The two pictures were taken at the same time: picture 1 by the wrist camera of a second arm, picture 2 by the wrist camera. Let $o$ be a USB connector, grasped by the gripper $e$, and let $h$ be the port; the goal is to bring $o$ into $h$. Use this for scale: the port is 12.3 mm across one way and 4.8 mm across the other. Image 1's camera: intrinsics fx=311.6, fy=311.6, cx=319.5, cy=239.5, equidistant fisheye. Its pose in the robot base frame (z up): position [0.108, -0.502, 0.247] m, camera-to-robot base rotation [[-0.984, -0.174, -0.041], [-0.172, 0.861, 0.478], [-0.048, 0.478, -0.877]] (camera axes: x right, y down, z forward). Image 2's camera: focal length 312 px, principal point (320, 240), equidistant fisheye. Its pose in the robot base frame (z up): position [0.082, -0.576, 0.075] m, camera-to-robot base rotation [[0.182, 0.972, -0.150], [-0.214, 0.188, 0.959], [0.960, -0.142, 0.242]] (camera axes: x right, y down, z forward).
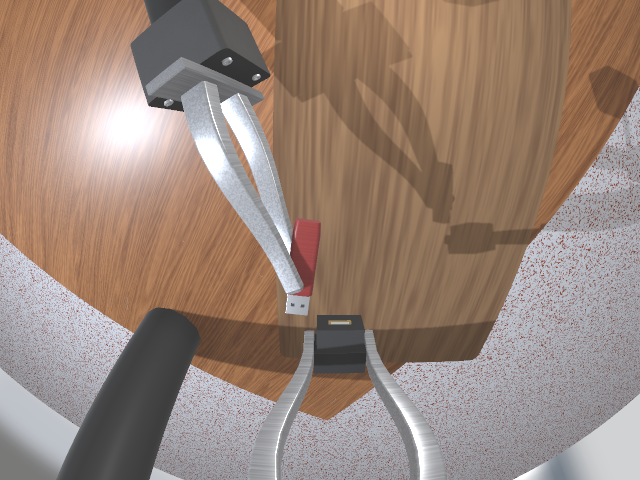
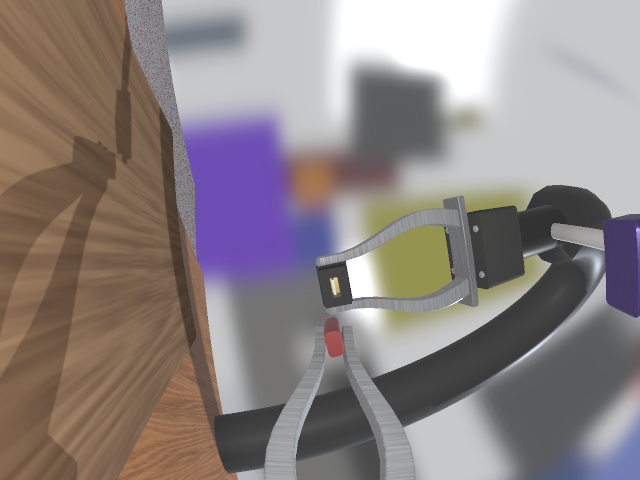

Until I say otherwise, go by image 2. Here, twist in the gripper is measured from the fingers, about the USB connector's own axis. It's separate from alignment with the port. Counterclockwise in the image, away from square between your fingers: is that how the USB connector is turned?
Yes
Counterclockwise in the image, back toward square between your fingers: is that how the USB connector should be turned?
No
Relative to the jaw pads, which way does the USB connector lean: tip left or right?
Right
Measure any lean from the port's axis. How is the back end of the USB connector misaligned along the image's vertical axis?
Tilted up
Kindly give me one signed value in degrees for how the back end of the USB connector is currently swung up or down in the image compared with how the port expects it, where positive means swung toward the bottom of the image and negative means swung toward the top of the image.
-7.7°
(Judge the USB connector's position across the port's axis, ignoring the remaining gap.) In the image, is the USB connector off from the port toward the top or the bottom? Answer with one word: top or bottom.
bottom
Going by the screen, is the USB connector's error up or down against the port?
The error is down on the screen.
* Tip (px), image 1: (296, 312)
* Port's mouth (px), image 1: (339, 322)
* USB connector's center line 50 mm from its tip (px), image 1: (307, 222)
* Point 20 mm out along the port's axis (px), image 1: (340, 287)
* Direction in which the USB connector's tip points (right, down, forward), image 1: [-0.14, 0.96, 0.24]
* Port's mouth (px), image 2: (335, 287)
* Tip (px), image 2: (333, 325)
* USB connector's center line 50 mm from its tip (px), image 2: (334, 343)
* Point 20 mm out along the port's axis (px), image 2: (336, 294)
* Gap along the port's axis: 0.0028 m
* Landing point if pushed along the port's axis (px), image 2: (333, 324)
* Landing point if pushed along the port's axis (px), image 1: (296, 317)
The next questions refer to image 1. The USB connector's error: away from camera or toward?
Away from the camera.
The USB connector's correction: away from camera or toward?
Toward the camera.
